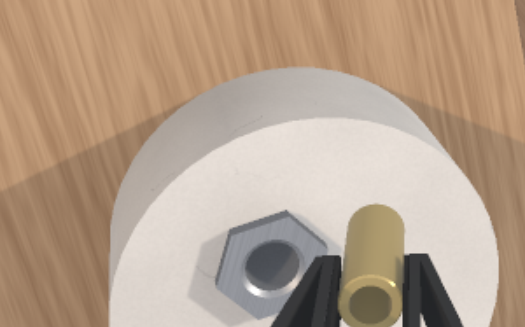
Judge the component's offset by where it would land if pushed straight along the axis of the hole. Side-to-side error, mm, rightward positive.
21.4 mm
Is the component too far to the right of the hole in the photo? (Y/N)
Y
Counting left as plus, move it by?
21.4 mm
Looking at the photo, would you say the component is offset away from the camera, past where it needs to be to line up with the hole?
No
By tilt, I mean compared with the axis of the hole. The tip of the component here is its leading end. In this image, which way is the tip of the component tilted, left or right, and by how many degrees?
Right, 15 degrees
